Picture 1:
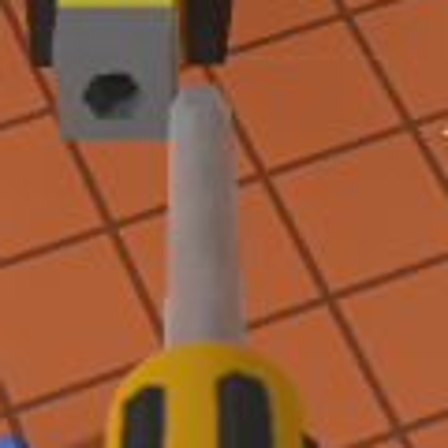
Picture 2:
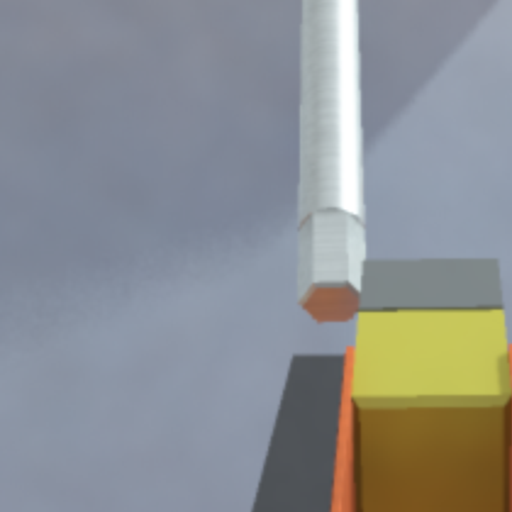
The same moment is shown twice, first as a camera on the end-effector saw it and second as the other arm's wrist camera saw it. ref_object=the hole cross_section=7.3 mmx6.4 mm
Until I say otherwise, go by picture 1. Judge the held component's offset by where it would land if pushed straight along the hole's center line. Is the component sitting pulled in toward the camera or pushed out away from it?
Pulled in toward the camera, 1.1 mm.

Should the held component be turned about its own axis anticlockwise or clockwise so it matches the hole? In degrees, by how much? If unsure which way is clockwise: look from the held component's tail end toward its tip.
0 degrees

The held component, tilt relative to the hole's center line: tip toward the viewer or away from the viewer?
away

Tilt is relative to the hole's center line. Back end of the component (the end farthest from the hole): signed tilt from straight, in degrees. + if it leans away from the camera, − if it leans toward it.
-20°

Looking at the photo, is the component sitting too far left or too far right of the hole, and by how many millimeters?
Too far right, 9.6 mm

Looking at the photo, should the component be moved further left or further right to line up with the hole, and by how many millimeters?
Further left, 9.6 mm

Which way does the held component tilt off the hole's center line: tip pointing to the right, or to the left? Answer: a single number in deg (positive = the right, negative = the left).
-1

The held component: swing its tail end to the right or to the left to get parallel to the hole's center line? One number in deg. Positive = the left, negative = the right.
1
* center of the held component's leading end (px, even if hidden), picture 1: (200,108)
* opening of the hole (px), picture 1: (113,96)
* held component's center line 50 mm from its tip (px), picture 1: (203,270)
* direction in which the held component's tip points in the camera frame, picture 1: [-0.05, -0.37, 0.93]
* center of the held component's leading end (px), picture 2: (332,304)
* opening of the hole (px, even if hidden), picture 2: (431,314)
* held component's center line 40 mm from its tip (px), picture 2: (330,46)
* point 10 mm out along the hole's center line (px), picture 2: (430,264)
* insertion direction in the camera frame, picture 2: [0.02, 0.34, -0.94]
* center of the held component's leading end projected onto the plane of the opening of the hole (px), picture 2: (330,316)
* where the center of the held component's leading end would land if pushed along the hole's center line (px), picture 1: (201,96)
